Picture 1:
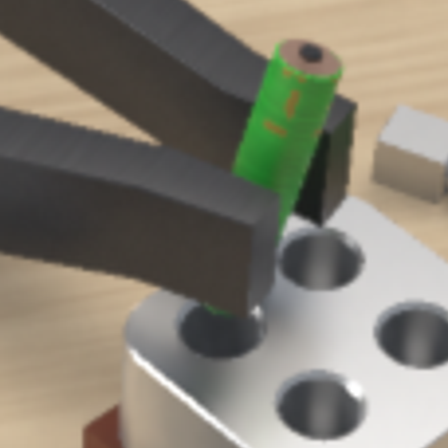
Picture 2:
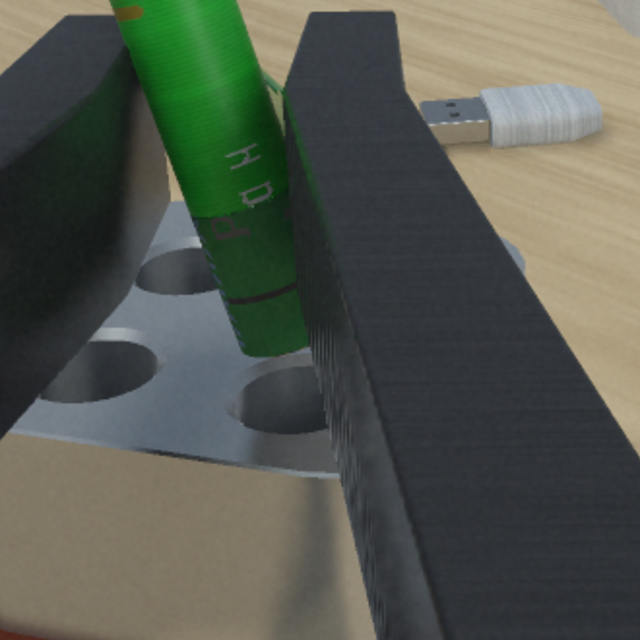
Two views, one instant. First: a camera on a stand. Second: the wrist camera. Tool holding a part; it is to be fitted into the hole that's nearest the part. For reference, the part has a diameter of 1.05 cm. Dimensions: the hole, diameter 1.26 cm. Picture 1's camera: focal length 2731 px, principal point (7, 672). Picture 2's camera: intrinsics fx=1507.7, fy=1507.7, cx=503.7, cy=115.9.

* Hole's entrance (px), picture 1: (221, 325)
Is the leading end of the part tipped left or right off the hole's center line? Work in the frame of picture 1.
Left
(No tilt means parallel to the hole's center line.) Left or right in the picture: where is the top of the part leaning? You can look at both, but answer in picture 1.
Right
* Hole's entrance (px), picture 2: (299, 391)
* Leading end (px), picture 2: (295, 332)
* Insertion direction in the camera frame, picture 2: [0.01, 0.93, 0.37]
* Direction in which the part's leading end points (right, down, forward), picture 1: [-0.23, 0.70, 0.68]
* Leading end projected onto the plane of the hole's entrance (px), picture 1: (220, 325)
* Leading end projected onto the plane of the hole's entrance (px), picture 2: (299, 392)
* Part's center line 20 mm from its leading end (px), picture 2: (224, 138)
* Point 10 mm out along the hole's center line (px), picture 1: (225, 281)
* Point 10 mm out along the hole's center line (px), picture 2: (292, 299)
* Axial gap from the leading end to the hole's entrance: 6 mm
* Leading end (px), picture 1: (223, 297)
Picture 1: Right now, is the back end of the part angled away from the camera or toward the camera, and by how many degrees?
Away from the camera, 12 degrees
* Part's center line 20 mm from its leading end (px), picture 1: (261, 192)
